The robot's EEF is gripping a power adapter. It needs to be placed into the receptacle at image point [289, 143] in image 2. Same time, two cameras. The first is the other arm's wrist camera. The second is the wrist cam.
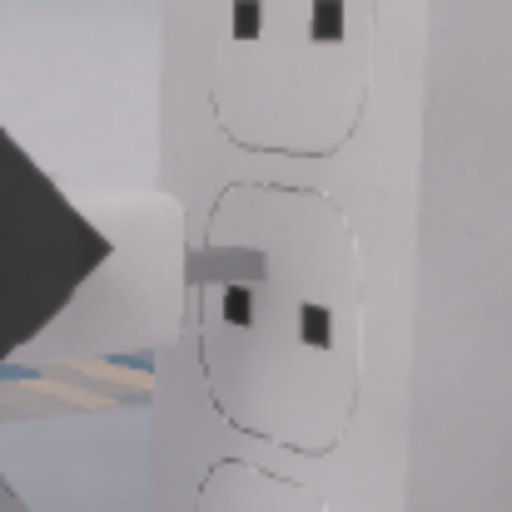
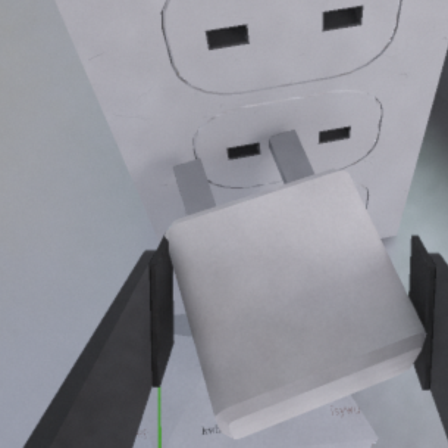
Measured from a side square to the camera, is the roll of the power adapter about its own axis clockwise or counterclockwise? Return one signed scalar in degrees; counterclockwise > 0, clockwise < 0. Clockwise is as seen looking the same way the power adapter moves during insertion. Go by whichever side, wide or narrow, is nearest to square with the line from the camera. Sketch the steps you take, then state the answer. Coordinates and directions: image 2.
Across its tip, its midline runs from x=173, y=170 to x=294, y=132
Square to the camera, that would run from x=174, y=174 to x=293, y=128
So it's rolled about 7° clockwise
=> -7
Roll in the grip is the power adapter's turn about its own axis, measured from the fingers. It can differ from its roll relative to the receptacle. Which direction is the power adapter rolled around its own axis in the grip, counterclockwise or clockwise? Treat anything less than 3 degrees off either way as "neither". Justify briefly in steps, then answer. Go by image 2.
Across its tip, its midline runs from x=173, y=170 to x=294, y=132
Square in the fingers, that would run from x=173, y=169 to x=294, y=132
So it's rolled about 0°
=> neither
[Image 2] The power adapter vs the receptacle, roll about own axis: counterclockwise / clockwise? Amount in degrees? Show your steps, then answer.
Across its tip, its midline runs from x=173, y=170 to x=294, y=132
Matched to the receptacle, that would run from x=173, y=170 to x=294, y=131
So it's rolled about 1° clockwise
=> 1 degree clockwise
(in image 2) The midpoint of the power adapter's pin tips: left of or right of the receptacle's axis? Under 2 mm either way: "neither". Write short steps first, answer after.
Tip at x=234, y=151, receptacle at x=289, y=143
Gap along the axis ≈ 4.1 mm
Pushed straight in, it lands at x=232, y=135
Its miss has a component of 54.6 px left
Scale that way ≈ 4.31 px/mm
Offset = 54.6 / 4.31 = 12.7 mm
=> Left
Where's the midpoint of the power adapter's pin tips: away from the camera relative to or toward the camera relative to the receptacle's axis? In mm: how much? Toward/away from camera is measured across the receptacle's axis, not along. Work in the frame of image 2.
8.1 mm toward
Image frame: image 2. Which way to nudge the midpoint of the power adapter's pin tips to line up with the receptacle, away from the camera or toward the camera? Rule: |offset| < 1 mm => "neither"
Away
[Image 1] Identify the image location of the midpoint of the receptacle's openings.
x=275, y=315
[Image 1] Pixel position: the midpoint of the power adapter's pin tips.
x=206, y=253
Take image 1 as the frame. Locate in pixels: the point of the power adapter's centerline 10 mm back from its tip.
x=148, y=256
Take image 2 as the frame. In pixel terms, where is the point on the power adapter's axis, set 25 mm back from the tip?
x=272, y=250
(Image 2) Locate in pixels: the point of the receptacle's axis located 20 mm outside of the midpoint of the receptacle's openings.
x=307, y=218
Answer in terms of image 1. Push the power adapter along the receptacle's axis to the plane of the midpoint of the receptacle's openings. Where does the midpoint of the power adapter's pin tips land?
x=232, y=253
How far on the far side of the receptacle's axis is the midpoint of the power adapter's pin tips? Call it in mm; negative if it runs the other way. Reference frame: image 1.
12.1
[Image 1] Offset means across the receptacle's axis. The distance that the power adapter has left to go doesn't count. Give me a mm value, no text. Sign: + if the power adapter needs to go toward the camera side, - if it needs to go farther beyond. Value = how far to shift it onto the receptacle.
12.1
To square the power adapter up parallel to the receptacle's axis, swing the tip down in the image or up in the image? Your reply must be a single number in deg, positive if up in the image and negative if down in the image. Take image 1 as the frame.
-2
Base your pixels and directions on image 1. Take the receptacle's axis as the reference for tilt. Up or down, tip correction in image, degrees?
Down 2°
